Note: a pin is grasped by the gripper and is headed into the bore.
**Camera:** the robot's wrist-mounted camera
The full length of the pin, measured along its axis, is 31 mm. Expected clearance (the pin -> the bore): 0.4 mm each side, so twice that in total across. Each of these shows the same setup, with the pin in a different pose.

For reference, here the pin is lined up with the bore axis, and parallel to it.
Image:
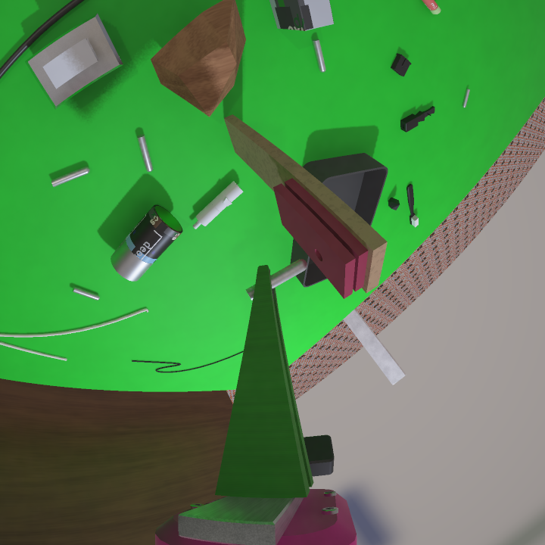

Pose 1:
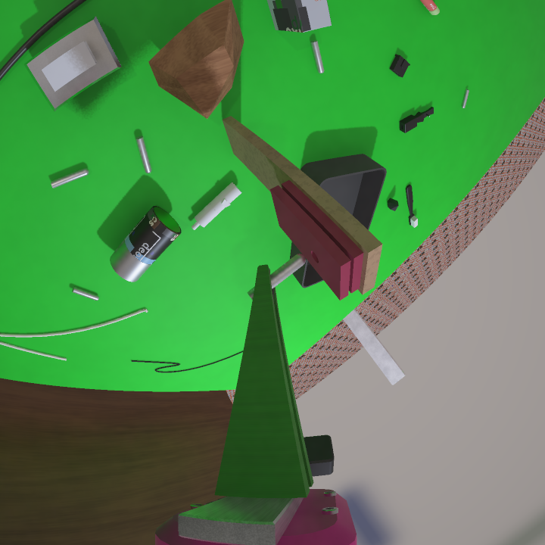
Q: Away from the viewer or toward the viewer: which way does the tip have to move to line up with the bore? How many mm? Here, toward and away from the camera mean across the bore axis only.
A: Away, 4 mm
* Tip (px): [304, 256]
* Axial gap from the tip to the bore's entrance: 5 mm

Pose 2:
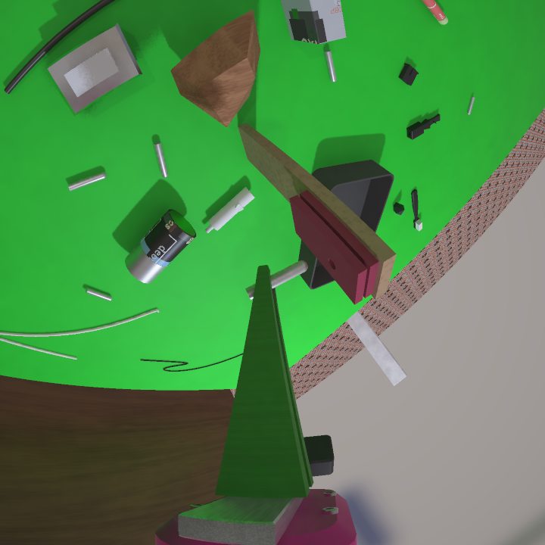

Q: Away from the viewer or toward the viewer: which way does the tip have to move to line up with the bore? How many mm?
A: Away, 9 mm
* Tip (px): [306, 263]
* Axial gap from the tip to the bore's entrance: 14 mm

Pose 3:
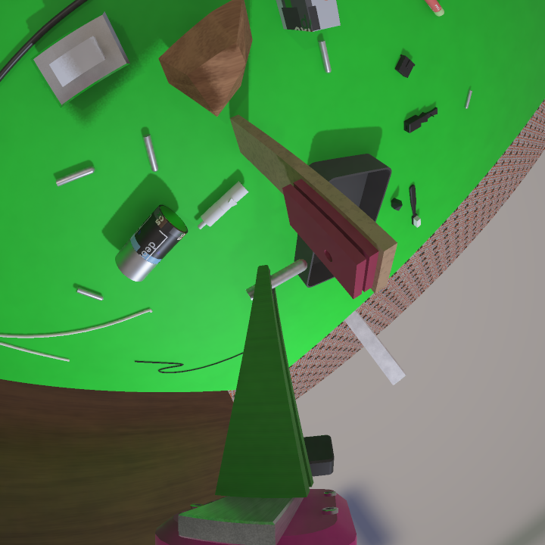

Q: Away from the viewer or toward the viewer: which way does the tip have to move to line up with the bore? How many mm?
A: 0 mm
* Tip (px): [306, 262]
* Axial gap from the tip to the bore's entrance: 11 mm

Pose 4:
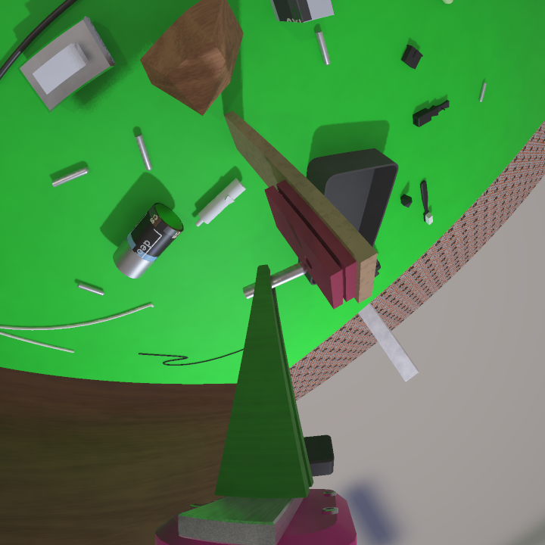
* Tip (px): [306, 266]
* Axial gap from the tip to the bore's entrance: 2 mm

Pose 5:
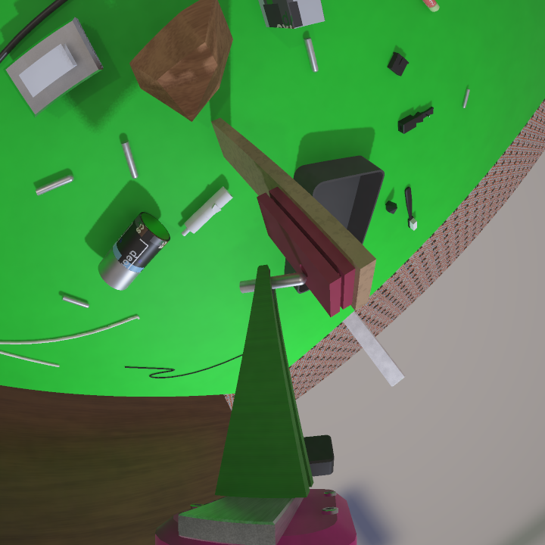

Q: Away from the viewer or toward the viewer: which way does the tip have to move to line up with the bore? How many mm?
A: 0 mm
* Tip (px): [306, 277]
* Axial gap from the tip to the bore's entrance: 1 mm

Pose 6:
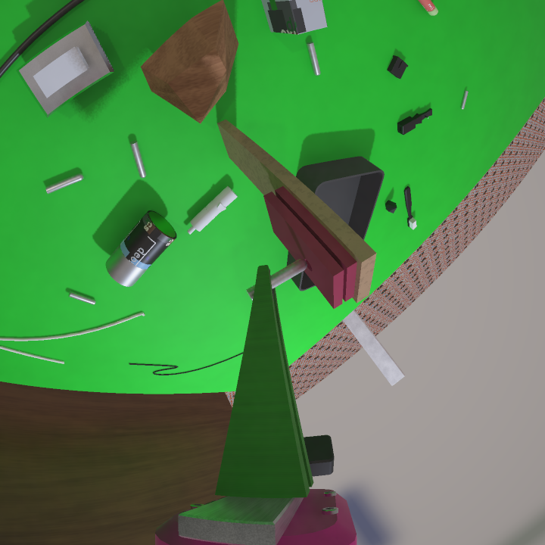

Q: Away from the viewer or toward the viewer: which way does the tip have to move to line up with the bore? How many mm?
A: 0 mm
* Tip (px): [306, 262]
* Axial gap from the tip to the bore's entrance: 0 mm

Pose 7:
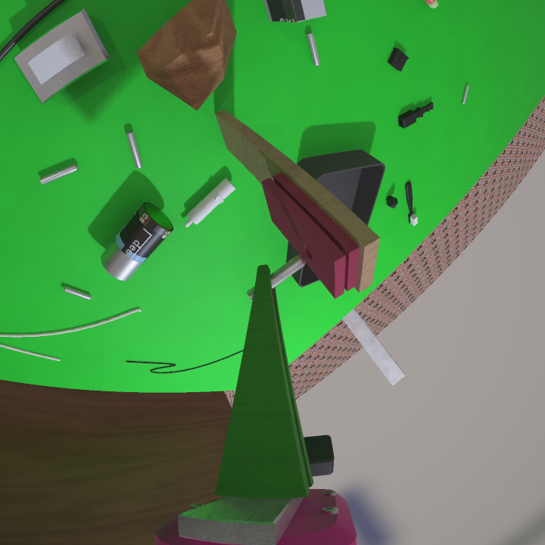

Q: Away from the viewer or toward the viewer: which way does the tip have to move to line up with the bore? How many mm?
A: Toward, 3 mm
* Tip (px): [304, 257]
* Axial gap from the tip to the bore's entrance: 1 mm
